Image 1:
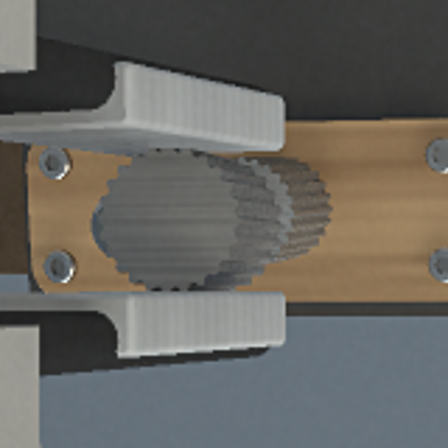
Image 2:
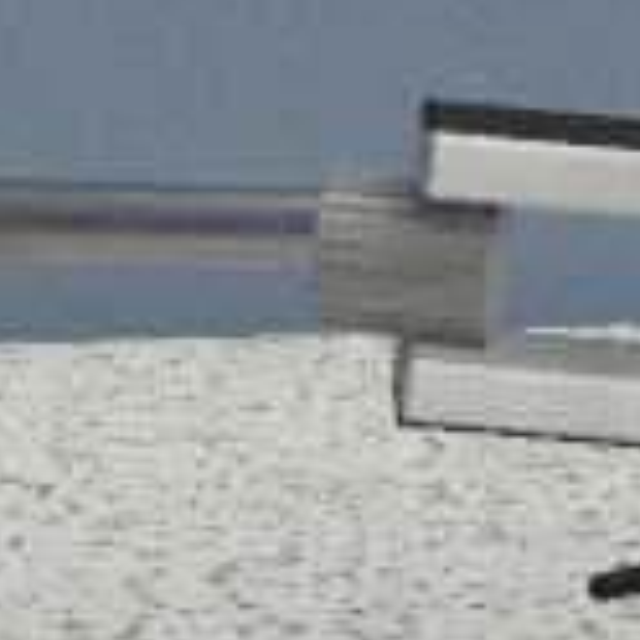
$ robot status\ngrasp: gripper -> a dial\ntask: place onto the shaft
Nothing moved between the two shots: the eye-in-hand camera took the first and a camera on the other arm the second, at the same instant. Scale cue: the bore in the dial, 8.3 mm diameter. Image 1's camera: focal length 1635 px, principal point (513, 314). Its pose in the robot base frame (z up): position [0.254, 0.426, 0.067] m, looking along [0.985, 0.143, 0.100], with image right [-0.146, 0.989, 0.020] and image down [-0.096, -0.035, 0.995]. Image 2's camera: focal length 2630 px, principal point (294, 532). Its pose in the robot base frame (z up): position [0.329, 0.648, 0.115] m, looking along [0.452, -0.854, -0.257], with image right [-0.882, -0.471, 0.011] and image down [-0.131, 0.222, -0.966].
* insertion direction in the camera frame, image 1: [0.21, -0.10, 0.97]
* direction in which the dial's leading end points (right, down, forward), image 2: [-0.97, -0.14, 0.18]
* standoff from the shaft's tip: 1.0 mm
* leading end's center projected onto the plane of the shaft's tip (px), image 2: (317, 248)
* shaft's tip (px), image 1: (119, 226)
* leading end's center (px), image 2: (327, 248)
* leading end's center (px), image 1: (218, 225)
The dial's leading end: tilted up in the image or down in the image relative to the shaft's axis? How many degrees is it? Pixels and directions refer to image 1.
4 degrees down
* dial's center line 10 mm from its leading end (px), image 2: (427, 261)
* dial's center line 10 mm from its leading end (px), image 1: (189, 222)
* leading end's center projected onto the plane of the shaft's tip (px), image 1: (221, 224)
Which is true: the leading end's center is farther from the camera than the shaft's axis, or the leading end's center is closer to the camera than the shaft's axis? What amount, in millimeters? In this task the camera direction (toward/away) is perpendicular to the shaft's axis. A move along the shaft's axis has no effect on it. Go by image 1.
12.9 mm closer
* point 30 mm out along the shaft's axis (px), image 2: (625, 237)
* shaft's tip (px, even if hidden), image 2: (332, 228)
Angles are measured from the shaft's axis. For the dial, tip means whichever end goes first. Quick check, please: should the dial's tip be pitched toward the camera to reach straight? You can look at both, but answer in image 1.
Yes
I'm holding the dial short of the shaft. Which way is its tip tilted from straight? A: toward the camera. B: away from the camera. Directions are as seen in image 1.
B
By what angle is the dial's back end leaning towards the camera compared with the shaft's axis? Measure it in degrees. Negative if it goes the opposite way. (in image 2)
4
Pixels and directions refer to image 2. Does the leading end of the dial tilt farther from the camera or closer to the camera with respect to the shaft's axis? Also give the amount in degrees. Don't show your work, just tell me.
4 degrees farther
